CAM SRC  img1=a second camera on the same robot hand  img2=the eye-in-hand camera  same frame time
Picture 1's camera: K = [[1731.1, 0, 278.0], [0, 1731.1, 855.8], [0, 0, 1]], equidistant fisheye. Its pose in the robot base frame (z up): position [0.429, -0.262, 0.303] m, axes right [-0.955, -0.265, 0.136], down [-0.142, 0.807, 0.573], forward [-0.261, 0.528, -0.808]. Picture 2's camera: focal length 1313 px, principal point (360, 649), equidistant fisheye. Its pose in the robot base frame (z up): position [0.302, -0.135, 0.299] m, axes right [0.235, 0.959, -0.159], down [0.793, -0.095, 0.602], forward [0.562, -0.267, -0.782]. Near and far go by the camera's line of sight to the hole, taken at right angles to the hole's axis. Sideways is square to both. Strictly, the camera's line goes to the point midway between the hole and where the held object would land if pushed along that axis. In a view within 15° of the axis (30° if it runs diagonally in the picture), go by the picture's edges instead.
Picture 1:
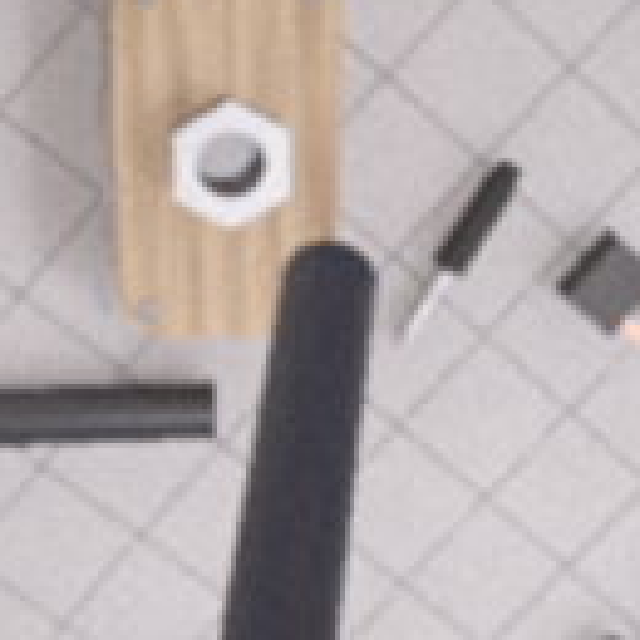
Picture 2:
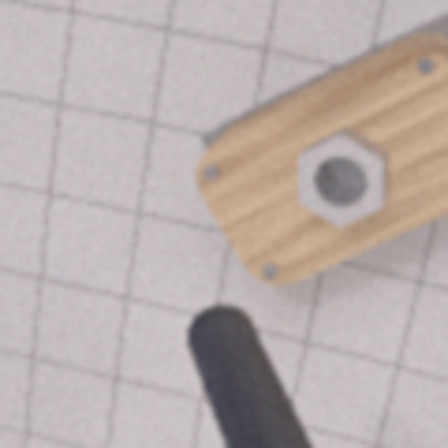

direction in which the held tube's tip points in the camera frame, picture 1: [0.10, -0.82, 0.56]
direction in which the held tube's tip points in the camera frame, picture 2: [-0.27, -0.61, 0.74]
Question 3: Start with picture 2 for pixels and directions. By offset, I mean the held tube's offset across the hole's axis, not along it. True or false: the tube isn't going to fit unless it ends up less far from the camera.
True
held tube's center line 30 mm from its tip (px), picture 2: (254, 415)
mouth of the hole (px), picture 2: (340, 181)
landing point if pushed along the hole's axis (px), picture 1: (244, 137)
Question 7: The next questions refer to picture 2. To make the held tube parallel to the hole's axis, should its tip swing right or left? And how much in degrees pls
right, 22°
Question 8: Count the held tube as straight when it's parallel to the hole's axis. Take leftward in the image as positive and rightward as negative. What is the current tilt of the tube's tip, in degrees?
22°
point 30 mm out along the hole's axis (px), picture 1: (252, 204)
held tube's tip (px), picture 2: (220, 335)
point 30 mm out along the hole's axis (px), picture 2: (316, 222)
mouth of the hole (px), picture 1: (231, 165)
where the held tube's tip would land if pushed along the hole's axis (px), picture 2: (317, 182)
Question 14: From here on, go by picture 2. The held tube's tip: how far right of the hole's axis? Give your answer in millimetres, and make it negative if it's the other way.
-4.4
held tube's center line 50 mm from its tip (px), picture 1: (289, 561)
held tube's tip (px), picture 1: (329, 279)
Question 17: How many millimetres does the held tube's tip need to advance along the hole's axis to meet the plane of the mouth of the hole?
Hard to tell at this size: about 82 to 114 mm. A closer look would help.
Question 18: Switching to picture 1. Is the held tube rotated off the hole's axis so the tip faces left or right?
right
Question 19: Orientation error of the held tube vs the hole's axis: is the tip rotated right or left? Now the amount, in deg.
right, 13°
